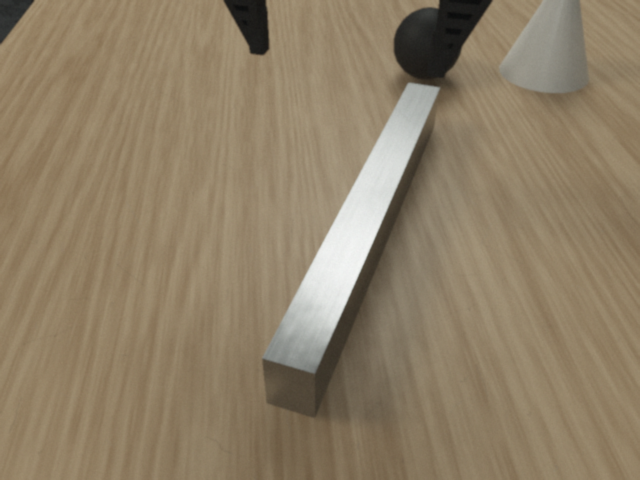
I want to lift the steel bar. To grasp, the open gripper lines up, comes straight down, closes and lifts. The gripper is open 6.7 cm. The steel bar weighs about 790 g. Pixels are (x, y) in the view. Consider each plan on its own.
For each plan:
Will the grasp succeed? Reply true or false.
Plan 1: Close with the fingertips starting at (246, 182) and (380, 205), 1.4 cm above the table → false
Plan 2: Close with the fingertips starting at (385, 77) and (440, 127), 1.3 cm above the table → false
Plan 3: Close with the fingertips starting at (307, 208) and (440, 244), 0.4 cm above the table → true
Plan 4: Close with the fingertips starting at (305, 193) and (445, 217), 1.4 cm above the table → true
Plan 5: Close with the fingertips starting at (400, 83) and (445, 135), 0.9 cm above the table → false
